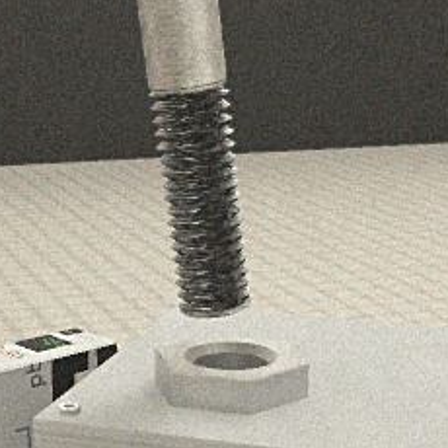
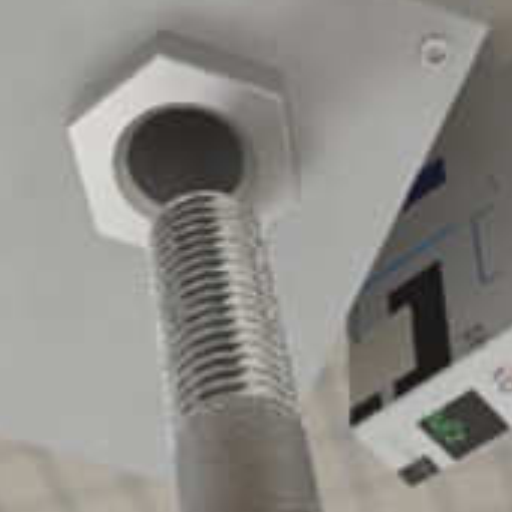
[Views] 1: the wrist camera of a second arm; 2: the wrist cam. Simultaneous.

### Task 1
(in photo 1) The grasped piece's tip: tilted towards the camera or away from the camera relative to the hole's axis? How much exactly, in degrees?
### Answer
1° away

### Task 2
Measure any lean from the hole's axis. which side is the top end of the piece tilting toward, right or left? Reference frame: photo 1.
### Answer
left

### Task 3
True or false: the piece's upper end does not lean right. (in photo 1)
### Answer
true

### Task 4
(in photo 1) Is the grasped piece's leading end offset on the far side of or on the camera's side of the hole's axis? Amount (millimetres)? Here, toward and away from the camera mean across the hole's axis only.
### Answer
5.4 mm to the far side

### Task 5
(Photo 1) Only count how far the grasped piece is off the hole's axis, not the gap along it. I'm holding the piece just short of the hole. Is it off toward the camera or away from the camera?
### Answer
It's off away from the camera.
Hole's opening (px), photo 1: (230, 355)
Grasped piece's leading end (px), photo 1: (215, 307)
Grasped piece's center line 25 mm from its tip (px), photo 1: (201, 190)
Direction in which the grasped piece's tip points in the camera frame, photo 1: [0.13, 0.90, 0.42]
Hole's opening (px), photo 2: (185, 168)
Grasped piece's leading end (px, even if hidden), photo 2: (204, 238)
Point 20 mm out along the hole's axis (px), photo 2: (176, 248)
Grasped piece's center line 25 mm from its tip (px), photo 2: (223, 346)
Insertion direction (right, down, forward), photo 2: [0.00, -0.66, 0.75]
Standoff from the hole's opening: 8.9 mm
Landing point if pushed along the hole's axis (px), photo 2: (207, 203)
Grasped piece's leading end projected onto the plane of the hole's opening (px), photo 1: (215, 347)

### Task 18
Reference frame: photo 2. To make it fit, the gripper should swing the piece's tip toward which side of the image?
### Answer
Right

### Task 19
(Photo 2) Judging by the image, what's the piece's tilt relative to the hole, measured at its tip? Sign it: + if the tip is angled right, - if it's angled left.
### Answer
-8°

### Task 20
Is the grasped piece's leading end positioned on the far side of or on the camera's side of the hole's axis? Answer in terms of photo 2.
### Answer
Far side

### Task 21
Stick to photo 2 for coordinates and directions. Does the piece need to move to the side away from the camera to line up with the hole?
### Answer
No
